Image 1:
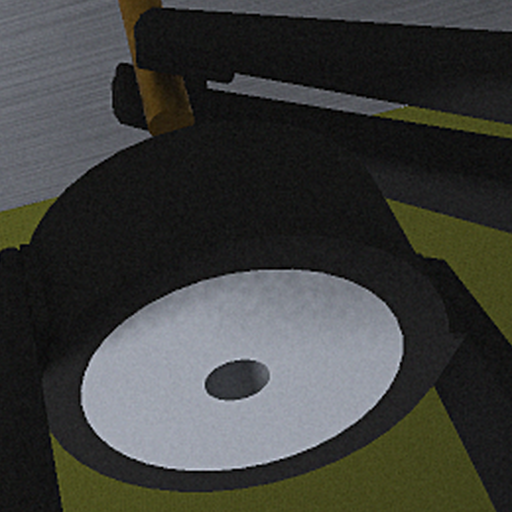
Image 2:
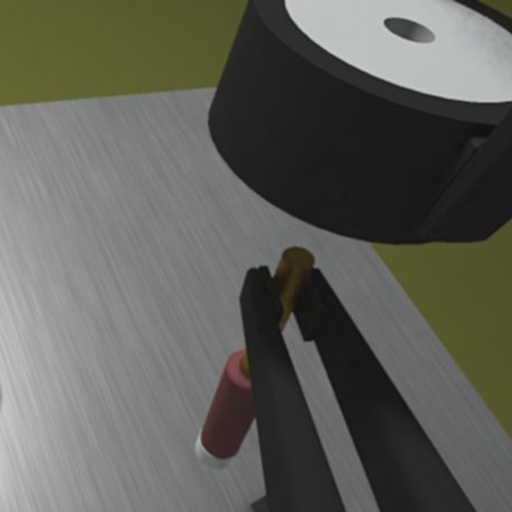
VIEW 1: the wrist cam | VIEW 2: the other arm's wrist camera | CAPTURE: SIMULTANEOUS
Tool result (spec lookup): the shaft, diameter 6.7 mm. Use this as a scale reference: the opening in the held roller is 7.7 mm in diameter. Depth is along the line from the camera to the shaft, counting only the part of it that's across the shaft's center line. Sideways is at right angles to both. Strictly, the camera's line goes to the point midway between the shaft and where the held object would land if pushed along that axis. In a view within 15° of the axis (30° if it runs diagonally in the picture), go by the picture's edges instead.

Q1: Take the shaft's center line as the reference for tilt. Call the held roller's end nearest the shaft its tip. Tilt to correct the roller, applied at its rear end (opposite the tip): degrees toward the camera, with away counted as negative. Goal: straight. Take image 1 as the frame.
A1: -8°
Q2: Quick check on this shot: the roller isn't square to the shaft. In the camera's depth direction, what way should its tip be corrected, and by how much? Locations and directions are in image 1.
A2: Toward the camera, 8°
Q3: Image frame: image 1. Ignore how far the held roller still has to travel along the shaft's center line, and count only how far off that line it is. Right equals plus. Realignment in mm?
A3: 1.2 mm
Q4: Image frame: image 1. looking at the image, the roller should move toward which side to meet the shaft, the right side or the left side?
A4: the right side
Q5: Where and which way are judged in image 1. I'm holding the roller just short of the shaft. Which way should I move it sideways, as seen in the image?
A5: Right.
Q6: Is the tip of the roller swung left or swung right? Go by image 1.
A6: It's swung left.
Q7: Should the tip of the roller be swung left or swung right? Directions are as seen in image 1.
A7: It should be swung right.
